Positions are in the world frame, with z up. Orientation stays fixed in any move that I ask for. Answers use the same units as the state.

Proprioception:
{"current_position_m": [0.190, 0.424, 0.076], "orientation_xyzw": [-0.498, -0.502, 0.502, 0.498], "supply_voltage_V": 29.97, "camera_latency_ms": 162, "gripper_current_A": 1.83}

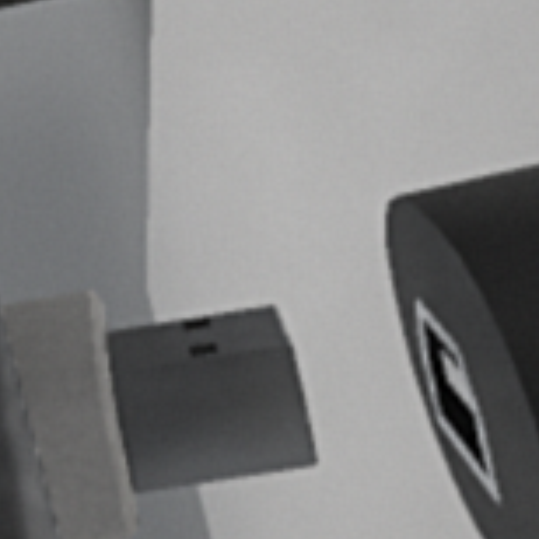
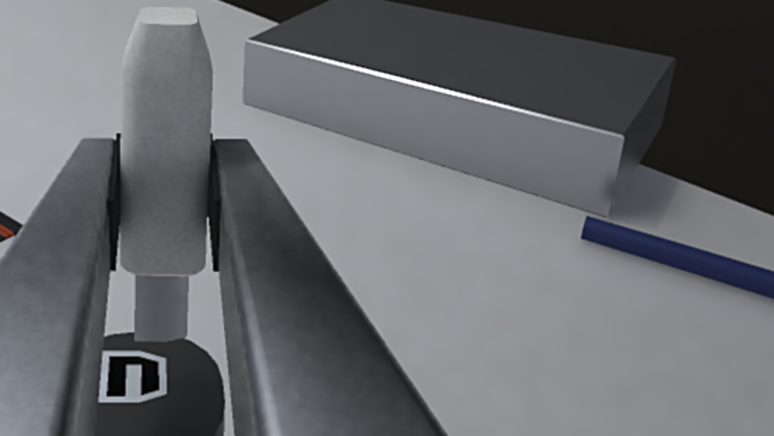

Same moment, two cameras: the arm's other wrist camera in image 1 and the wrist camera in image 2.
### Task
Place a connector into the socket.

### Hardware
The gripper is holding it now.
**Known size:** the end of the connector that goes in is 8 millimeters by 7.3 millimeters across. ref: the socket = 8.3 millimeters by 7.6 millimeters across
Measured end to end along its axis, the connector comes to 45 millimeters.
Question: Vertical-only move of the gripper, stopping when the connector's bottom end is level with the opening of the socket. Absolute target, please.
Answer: [0.190, 0.424, 0.066]
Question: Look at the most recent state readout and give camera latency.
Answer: 162 ms
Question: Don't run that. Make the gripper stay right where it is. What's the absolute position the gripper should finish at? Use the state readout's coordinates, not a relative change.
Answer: [0.190, 0.424, 0.076]
